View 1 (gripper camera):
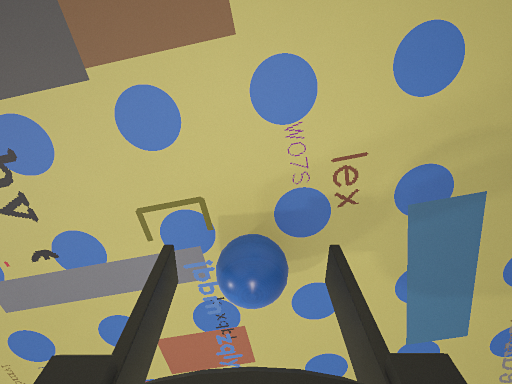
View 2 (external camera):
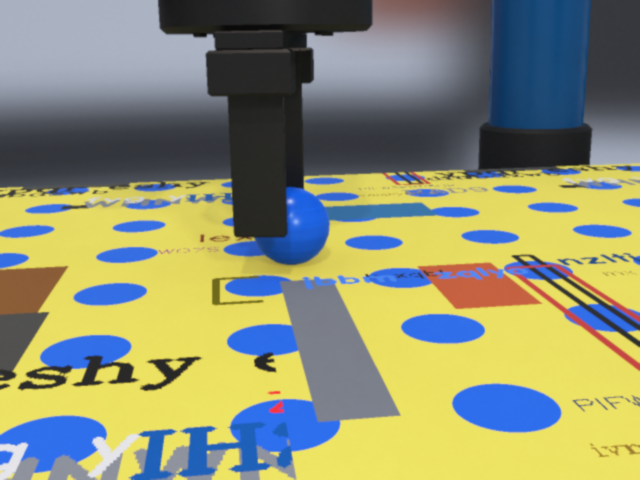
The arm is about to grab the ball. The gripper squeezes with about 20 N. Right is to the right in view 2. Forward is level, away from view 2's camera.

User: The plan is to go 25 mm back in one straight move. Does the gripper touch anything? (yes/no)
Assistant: yes
